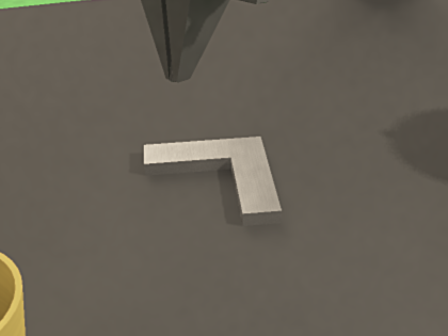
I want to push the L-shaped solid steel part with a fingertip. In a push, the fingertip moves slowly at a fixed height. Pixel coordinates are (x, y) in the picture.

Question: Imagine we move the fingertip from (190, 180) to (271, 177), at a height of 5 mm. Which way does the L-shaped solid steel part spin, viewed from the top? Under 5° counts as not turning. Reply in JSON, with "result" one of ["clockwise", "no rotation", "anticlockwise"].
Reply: {"result": "anticlockwise"}
